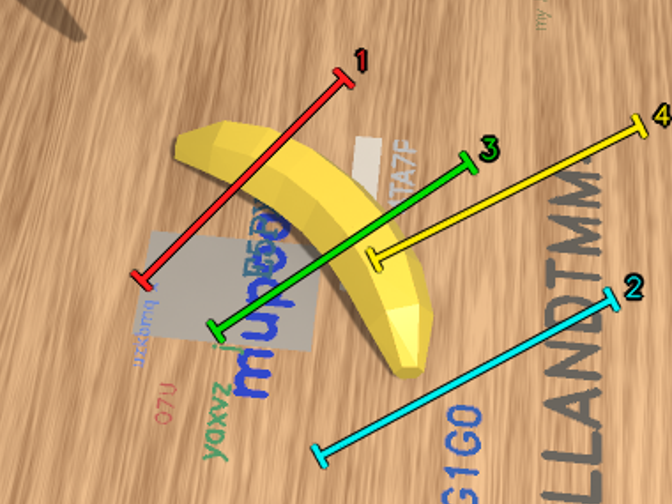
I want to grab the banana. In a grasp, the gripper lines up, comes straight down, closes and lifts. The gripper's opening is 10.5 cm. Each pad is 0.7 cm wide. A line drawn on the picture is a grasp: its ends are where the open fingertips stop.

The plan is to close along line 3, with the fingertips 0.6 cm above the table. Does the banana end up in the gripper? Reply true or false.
true
